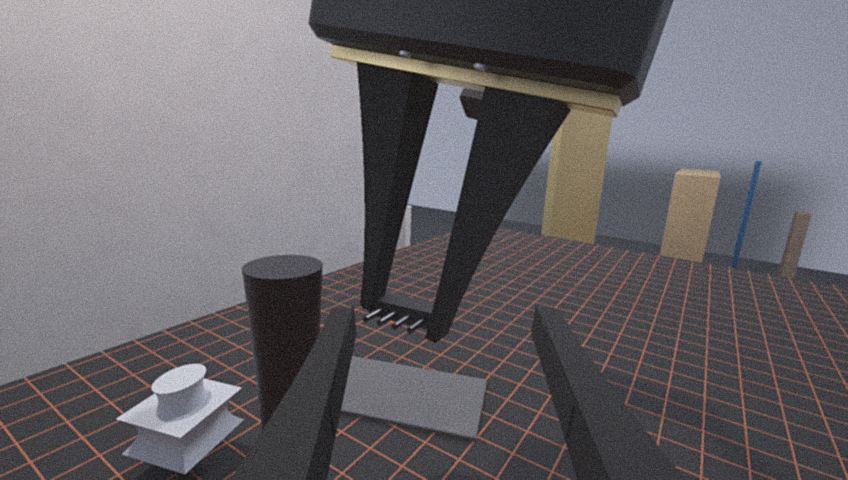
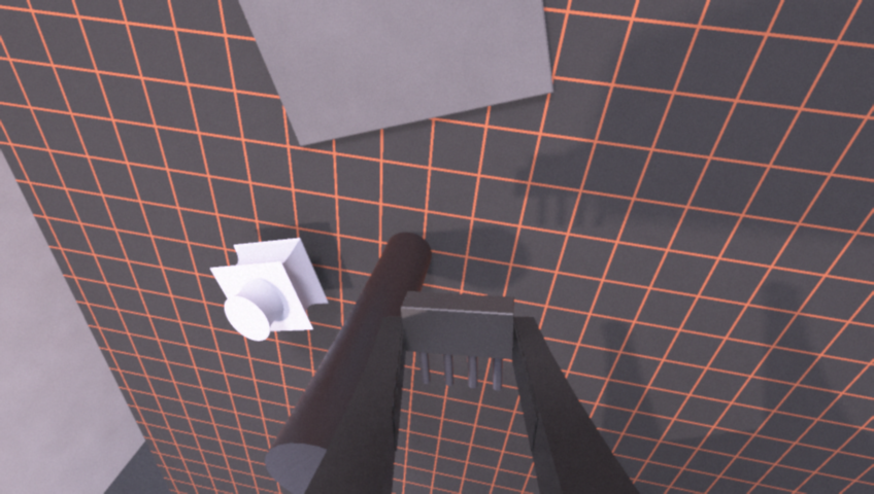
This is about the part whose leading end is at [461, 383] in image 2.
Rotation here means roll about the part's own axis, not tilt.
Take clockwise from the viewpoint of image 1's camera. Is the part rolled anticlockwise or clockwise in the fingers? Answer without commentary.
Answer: Anticlockwise

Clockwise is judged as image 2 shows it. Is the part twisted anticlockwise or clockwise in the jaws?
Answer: Clockwise

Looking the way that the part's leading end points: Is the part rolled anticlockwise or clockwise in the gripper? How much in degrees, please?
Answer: 10° clockwise

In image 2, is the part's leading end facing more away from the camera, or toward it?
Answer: Away
